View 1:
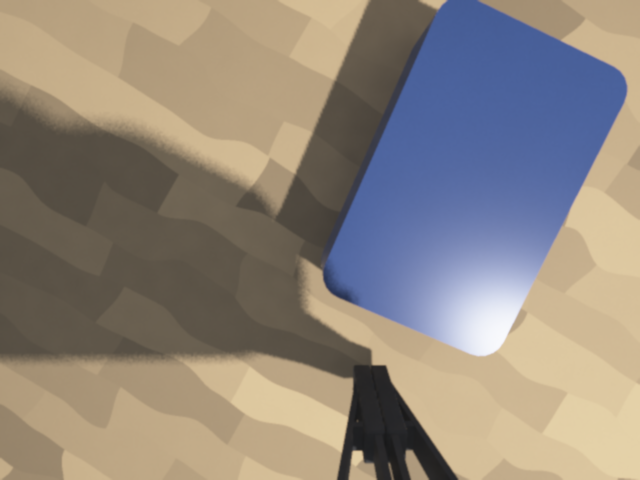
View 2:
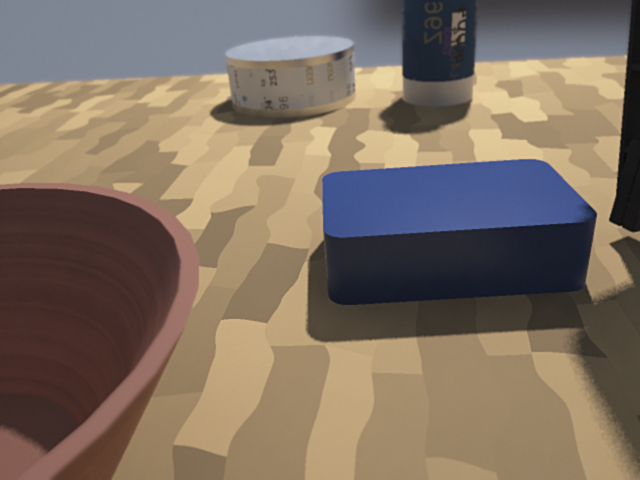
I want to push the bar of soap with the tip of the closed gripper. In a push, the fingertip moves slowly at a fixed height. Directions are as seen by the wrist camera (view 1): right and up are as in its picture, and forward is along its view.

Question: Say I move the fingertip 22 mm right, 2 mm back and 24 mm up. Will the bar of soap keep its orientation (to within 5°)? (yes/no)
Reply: no

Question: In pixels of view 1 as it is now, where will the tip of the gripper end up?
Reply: (442, 304)
